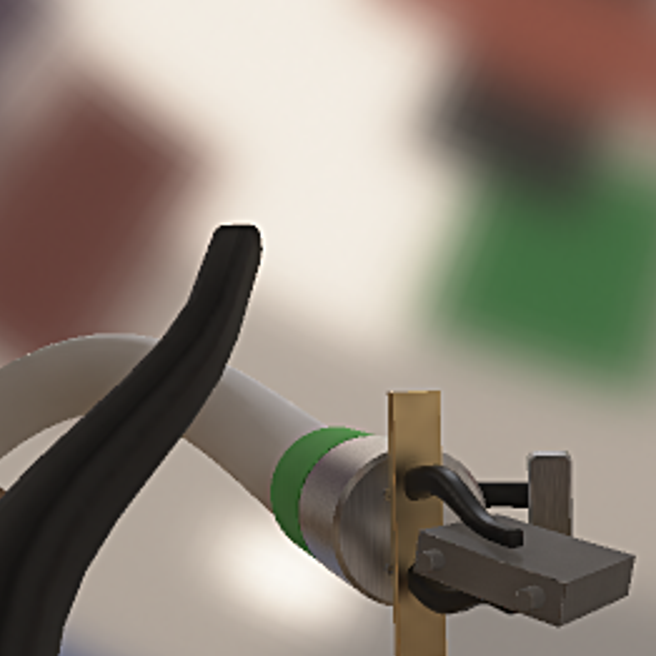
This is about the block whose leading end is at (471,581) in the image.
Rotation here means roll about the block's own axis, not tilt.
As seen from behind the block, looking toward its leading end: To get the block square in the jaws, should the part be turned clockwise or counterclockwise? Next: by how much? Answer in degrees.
11° clockwise
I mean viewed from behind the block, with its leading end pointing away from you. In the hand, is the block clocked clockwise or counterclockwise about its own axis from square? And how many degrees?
11° counterclockwise
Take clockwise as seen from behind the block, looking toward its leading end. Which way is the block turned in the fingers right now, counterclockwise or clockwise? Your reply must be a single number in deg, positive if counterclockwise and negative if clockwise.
11
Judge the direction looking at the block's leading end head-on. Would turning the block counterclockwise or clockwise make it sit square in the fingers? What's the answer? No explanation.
Counterclockwise
